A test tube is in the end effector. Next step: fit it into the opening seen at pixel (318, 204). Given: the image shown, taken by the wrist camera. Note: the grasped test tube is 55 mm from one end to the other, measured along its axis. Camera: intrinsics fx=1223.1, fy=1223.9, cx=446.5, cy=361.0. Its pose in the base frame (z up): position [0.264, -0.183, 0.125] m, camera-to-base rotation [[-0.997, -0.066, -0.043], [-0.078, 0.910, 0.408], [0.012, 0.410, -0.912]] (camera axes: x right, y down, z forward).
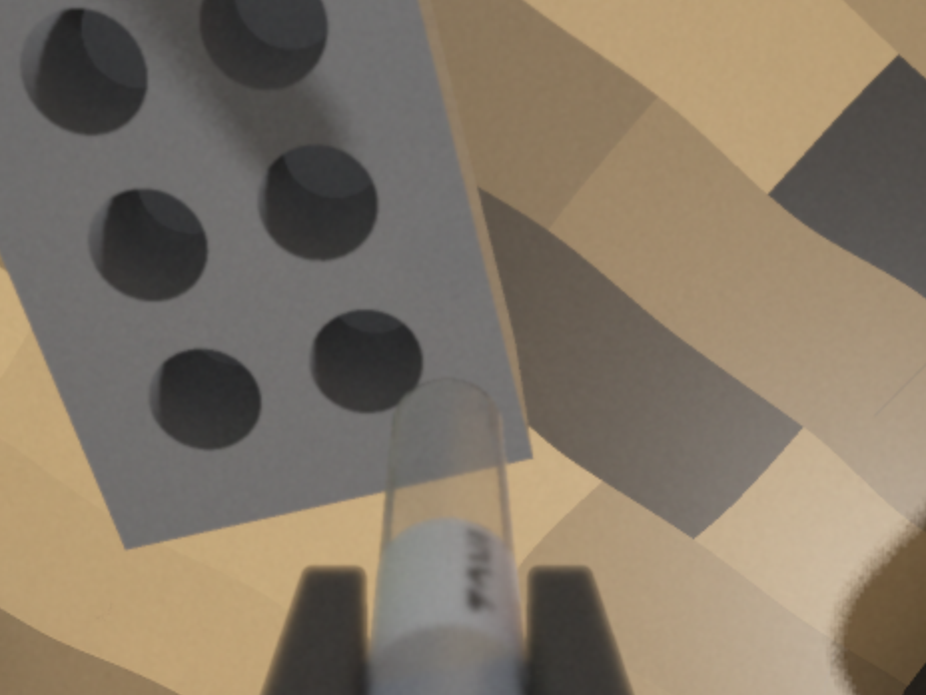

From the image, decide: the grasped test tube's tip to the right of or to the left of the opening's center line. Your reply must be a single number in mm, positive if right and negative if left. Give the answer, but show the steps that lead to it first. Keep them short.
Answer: Tip at (447, 424), opening at (318, 204)
Gap along the axis ≈ 23.2 mm
Pushed straight in, it lands at (444, 333)
Its miss has a component of 139.4 px right
Scale that way ≈ 8.8 px/mm
Offset = 139.4 / 8.8 = 15.8 mm
=> 15.8

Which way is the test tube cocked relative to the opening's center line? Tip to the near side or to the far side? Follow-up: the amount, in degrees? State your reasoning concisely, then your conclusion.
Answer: Tip at (447, 424)
30 mm back along its center line: (447, 595)
If it were straight, that would be at (451, 603)
The difference has a component of 6.7 px to the near side
At about 10.89 px/mm, that's 6.7 / 10.89 = 0.6 mm
Its back end leans asin(0.6 / 30) = 1° that way, so its tip points to the far side
=> 1° to the far side

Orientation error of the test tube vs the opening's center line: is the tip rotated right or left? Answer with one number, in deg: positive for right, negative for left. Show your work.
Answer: Tip at (447, 424)
30 mm back along its center line: (447, 595)
If it were straight, that would be at (451, 603)
The difference has a component of 5.6 px left
At about 12.98 px/mm, that's 5.6 / 12.98 = 0.4 mm
Its back end leans asin(0.4 / 30) = 1° that way, so its tip points right
=> 1

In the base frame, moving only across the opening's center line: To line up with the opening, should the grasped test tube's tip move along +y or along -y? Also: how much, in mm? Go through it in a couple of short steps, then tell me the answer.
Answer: Move right ≈ -15.8 mm, along [-1.00, 0.04, 0.00]
Move to the far side ≈ -13.9 mm, along [0.04, 1.00, 0.00]
y: -15.8 × 0.04 + -13.9 × 1.0 = -14.5 mm
=> 14.5 mm -y

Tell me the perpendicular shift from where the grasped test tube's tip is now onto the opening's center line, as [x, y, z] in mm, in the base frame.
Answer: [15.2, -14.6, 0.0]

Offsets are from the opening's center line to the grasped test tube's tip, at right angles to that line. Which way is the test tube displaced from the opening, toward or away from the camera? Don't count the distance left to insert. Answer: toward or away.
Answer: away

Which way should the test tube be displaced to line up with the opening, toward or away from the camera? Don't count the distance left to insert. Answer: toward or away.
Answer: toward

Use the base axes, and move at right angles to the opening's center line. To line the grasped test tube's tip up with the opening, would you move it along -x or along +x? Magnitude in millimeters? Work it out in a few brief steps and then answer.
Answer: Move right ≈ -15.8 mm, along [-1.00, 0.04, 0.00]
Move to the far side ≈ -13.9 mm, along [0.04, 1.00, 0.00]
x: -15.8 × -1.0 + -13.9 × 0.04 = 15.2 mm
=> 15.2 mm +x

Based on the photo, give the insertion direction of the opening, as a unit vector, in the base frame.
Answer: [0.00, 0.00, -1.00]
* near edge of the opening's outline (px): (322, 145)
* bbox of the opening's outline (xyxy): [257, 145, 377, 260]
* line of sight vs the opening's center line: 18°
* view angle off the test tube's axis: 26°
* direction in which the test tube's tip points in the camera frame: [0.00, -0.39, 0.92]
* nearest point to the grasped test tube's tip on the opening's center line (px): (297, 276)
